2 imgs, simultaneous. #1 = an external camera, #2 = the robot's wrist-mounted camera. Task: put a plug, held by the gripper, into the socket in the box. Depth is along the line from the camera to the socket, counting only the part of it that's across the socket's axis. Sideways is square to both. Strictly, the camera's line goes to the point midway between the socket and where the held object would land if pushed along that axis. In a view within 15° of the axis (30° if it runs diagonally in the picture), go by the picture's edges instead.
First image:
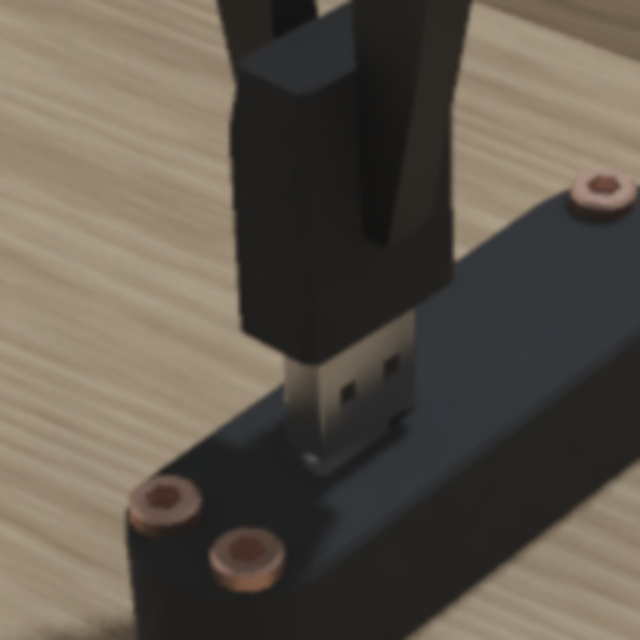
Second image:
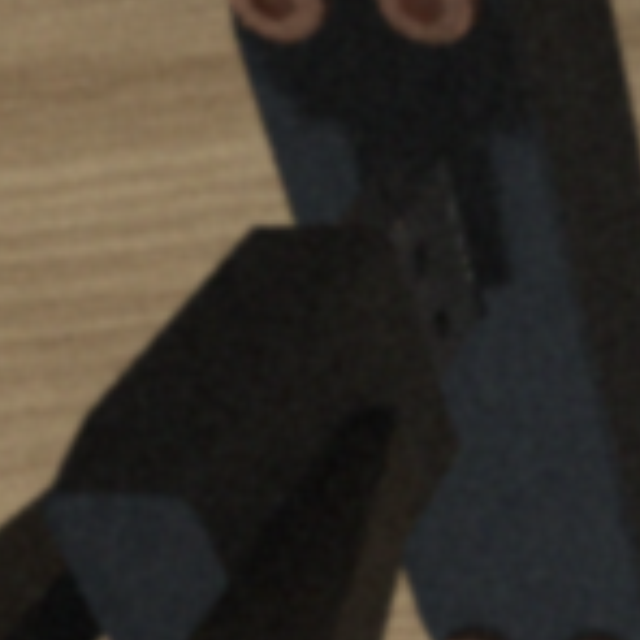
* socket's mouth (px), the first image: [352, 429]
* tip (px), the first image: [352, 422]
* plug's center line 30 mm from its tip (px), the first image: [341, 124]
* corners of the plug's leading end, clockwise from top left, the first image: [285, 443], [380, 383], [418, 402], [322, 463]
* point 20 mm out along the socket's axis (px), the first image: [343, 247]
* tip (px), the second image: [430, 246]
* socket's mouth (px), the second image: [434, 241]
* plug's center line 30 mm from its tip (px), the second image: [233, 520]
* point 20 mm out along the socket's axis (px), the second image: [287, 389]
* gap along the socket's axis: 0.7 mm
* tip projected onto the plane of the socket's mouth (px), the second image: [434, 241]
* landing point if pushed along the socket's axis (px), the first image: [352, 428]

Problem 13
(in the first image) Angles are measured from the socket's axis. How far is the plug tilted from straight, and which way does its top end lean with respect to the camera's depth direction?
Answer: 5.3 degrees, top end away from the camera

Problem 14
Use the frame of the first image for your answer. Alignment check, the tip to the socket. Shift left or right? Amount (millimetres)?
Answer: 0.0 mm

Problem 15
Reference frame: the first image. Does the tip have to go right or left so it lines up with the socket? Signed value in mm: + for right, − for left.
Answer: 0.0
